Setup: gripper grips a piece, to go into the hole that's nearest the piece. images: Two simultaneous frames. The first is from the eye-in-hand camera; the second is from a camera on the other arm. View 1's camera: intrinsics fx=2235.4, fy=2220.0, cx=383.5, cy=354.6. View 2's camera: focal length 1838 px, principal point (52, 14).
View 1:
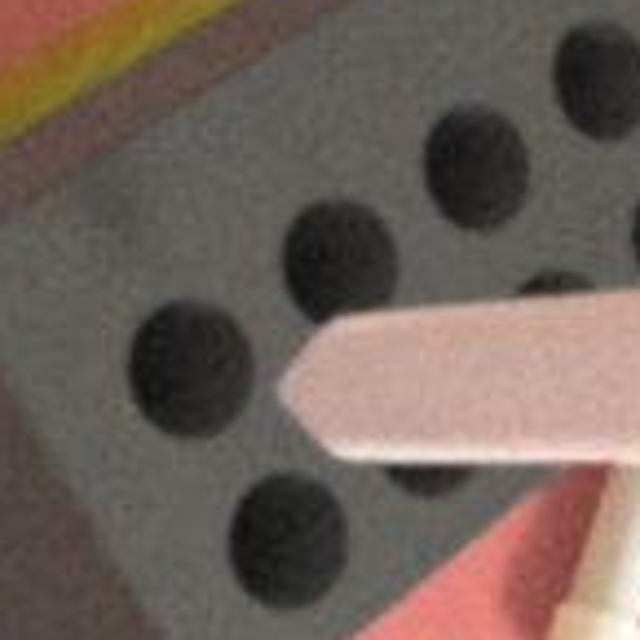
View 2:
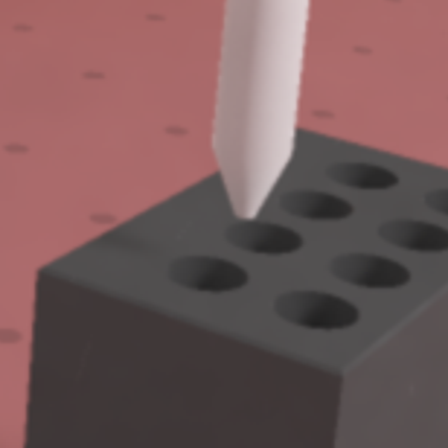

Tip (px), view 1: (292, 390)
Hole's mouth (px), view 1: (191, 368)
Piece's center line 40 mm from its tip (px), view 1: (595, 378)
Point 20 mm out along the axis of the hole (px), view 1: (313, 361)
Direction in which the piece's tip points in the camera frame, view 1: [-0.55, 0.03, 0.84]
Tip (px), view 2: (244, 214)
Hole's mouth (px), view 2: (206, 273)
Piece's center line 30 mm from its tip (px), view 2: (265, 17)
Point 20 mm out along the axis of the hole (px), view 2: (218, 146)
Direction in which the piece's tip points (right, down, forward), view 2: [-0.07, 0.96, 0.28]
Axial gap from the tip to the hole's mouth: 10 mm
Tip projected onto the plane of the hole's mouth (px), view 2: (238, 276)
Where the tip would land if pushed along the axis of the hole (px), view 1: (235, 392)
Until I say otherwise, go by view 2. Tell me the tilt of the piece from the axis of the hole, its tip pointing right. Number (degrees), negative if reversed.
0
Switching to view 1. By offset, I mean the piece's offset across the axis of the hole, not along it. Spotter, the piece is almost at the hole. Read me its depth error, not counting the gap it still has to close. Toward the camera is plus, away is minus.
-4 mm
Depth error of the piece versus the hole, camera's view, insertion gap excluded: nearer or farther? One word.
farther
